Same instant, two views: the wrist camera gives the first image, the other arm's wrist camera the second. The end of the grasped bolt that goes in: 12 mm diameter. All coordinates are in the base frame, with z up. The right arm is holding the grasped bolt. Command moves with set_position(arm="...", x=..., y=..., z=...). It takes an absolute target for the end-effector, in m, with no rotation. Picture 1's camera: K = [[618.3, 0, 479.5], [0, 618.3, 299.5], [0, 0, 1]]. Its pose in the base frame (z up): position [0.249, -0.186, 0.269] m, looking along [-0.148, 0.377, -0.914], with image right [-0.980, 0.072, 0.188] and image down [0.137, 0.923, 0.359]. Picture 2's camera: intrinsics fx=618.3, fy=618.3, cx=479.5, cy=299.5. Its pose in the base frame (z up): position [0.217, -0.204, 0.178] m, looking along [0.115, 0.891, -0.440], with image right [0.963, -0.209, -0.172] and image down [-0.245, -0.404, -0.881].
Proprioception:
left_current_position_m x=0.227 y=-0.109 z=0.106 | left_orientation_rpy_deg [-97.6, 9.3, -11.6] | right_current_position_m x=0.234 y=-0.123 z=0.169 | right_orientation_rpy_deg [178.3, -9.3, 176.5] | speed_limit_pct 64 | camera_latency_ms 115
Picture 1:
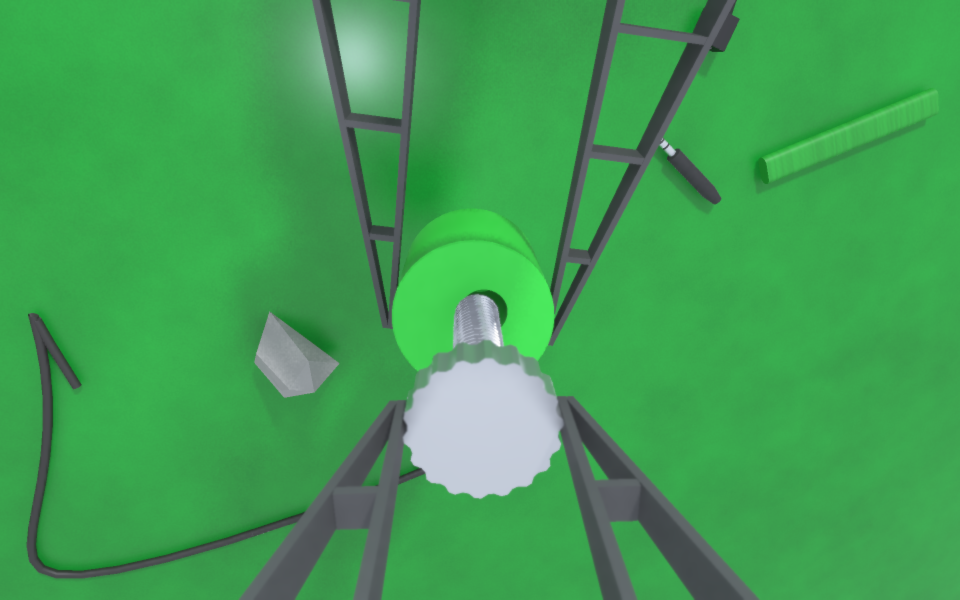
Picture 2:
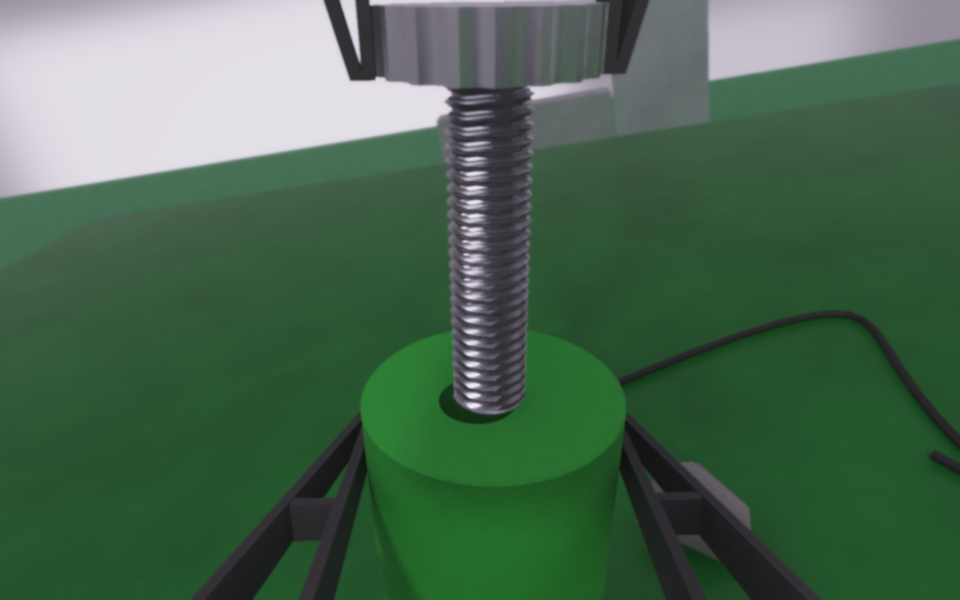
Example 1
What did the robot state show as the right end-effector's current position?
x=0.234 y=-0.123 z=0.169
